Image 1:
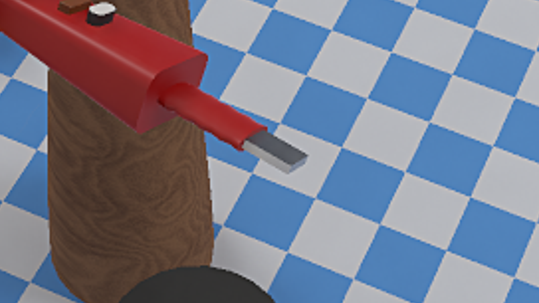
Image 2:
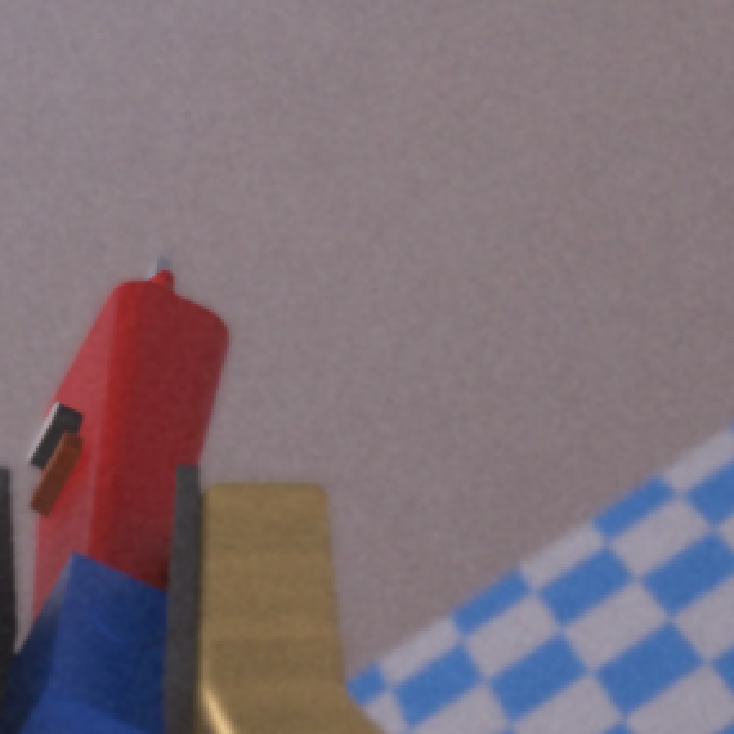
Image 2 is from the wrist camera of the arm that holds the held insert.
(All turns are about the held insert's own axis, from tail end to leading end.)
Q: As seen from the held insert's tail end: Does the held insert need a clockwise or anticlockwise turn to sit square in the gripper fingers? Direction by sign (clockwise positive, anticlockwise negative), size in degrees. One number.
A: -28.0

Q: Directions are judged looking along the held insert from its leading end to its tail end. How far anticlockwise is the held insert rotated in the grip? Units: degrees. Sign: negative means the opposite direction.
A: 28.0

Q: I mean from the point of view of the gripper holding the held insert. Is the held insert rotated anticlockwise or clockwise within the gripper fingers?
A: Clockwise

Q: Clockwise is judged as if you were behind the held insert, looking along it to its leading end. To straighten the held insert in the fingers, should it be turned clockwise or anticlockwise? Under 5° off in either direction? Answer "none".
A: Anticlockwise

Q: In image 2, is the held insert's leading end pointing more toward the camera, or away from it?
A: Away
